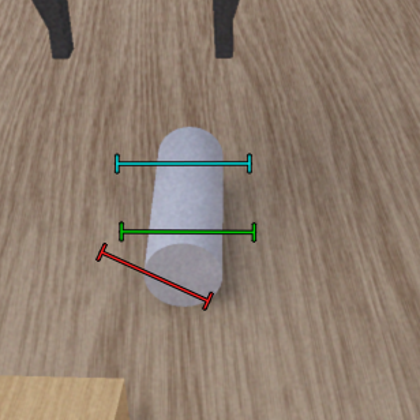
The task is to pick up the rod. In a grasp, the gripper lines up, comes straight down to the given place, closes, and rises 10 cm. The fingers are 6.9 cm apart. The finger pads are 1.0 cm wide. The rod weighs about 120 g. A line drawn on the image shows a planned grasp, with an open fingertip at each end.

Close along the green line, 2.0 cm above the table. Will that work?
Yes.
